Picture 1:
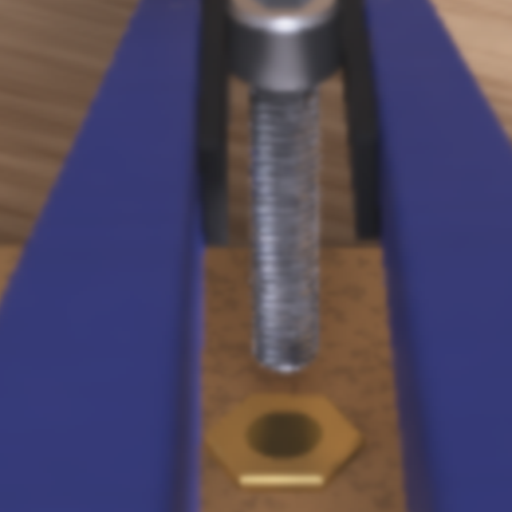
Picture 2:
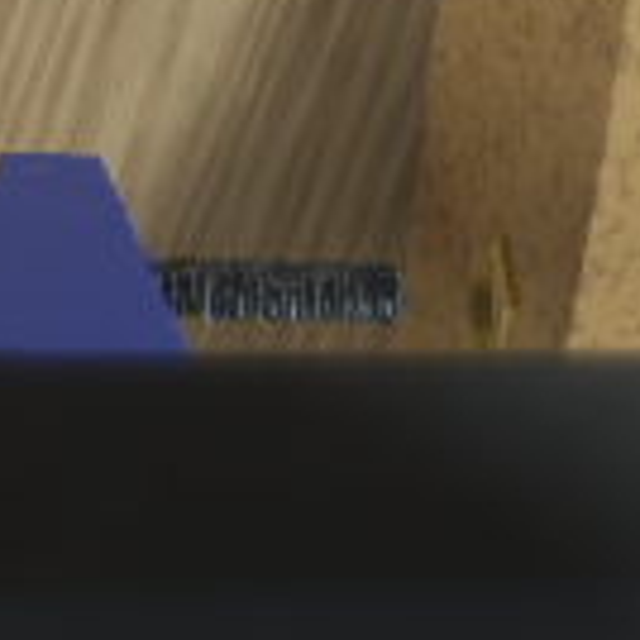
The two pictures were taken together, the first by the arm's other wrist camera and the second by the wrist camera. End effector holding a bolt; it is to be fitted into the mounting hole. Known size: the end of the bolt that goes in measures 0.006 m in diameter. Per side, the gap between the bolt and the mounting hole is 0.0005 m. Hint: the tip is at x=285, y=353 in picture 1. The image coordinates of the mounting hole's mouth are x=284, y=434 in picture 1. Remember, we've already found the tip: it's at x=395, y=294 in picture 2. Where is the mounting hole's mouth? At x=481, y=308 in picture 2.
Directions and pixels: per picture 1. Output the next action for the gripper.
Move the bolt 2 mm to the near side. Then slide it straight in.
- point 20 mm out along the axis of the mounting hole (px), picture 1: x=277, y=249
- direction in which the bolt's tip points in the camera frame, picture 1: [0.02, 0.94, 0.34]
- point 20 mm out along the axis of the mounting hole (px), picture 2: x=261, y=307
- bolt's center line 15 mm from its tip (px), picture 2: x=230, y=289
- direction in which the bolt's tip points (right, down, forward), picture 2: [1.00, 0.03, -0.03]
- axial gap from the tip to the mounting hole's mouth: 8 mm
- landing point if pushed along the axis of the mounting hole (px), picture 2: x=476, y=294
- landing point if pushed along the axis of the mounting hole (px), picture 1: x=287, y=419
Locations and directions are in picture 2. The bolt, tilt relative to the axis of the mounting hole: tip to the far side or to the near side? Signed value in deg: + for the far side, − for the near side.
1
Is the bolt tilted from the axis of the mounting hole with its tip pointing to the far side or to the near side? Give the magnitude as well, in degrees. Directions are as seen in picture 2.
1° to the far side
